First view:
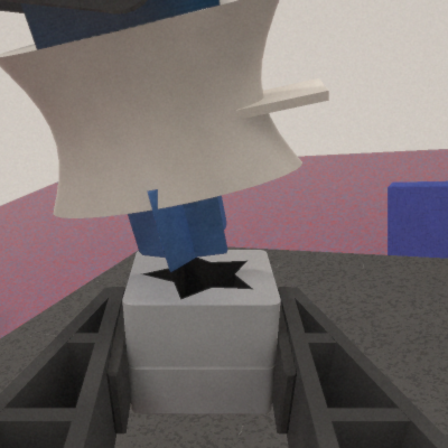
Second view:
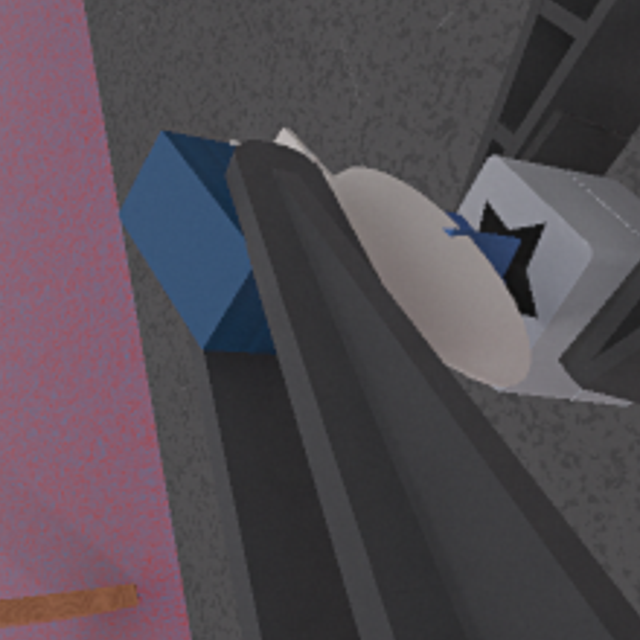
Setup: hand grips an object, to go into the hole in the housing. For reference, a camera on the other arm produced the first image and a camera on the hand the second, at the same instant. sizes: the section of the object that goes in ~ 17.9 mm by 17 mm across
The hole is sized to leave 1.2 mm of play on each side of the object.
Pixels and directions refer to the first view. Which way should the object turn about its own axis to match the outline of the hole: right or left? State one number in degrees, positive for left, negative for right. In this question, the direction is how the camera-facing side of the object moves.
-2

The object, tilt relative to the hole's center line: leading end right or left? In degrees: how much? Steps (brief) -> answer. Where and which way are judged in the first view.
Leading end at (188, 247)
30 mm back along its center line: (145, 75)
If it were straight, that would be at (186, 68)
The difference has a component of 39.5 px left
At about 6.36 px/mm, that's 39.5 / 6.36 = 6.2 mm
Its tail end leans asin(6.2 / 30) = 12° that way, so its leading end points right
Answer: right, 12°

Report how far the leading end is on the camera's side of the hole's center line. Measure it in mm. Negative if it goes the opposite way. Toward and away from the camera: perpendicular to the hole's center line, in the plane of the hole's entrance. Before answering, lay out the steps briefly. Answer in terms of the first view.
The first view: leading end at (188, 247), hole at (201, 274)
The second view: leading end at (473, 274), hole at (495, 270)
Let g be the gap along the axis, d the offset away from the first view's camera, and s the offset to the right in the first view
s ≈ -2.5 mm
In the first view it looks 5.0 mm out along the axis: 0.92 g + 0.4 d + 0.01 s = 5.0
In the second view it looks 1.1 mm across the axis (down is positive): 0.87 d - 0.48 s = 1.1
Solving: g = 5.5 mm, d = -0.1 mm
Answer: 0.1

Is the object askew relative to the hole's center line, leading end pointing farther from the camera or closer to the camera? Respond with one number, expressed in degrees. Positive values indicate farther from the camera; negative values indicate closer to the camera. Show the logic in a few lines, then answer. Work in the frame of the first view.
If it were straight, the object would be seen about 69° from end-on
It's seen about 64° from end-on
Its tail end leans 69 - 64 = 5° closer to the camera, so its leading end points farther from the camera
Answer: 5
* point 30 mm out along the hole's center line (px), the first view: (201, 106)
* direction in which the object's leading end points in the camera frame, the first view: [0.21, 0.79, 0.58]
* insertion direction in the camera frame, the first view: [0.00, 0.86, 0.50]
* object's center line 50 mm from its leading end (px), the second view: (209, 238)
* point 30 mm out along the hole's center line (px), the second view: (324, 242)
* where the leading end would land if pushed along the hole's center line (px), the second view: (504, 279)
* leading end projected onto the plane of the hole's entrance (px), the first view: (188, 274)

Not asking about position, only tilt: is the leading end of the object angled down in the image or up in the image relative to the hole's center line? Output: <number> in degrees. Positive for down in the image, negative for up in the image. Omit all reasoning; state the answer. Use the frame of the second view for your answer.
-1

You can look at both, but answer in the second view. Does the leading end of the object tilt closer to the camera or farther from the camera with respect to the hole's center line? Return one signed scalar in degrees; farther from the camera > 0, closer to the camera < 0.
13

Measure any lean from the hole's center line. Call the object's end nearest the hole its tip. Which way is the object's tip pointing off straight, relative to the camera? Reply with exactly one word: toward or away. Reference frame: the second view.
away
